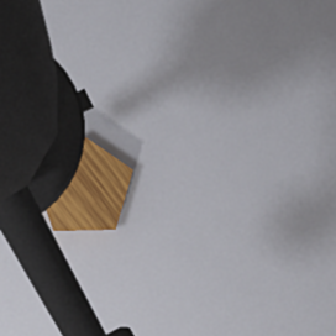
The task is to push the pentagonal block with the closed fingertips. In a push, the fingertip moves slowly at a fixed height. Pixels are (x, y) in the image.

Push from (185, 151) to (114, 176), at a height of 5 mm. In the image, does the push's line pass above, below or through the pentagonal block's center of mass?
Through it

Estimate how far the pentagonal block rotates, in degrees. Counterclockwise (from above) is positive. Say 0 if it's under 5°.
0
